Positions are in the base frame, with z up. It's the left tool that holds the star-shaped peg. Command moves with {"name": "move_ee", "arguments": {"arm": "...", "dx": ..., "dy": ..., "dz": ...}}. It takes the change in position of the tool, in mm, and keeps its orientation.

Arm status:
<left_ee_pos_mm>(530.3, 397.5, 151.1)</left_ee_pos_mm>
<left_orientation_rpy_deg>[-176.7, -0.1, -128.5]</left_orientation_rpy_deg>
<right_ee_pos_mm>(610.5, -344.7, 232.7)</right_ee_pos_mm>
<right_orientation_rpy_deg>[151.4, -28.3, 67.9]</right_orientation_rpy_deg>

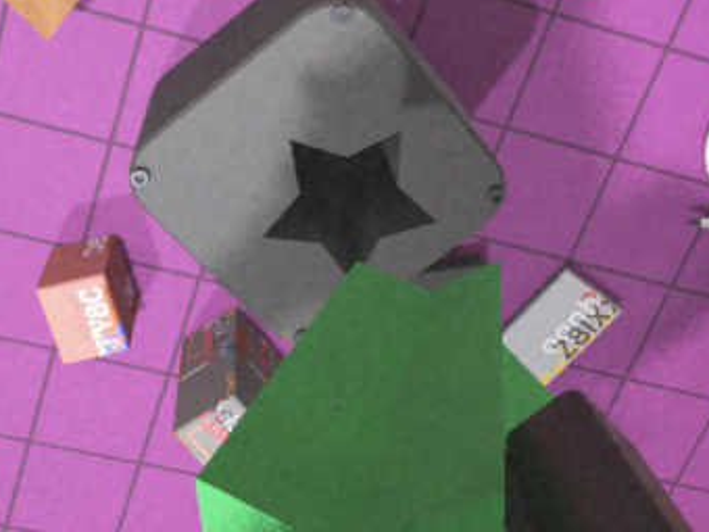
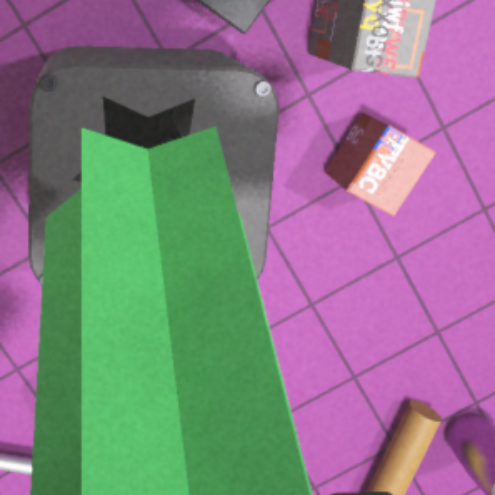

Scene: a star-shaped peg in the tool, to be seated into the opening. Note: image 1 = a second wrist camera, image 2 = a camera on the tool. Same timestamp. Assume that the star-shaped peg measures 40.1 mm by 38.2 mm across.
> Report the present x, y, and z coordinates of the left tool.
(530.3, 397.5, 151.1)
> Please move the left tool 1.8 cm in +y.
{"name": "move_ee", "arguments": {"arm": "left", "dx": 0.0, "dy": 18.0, "dz": 0.0}}
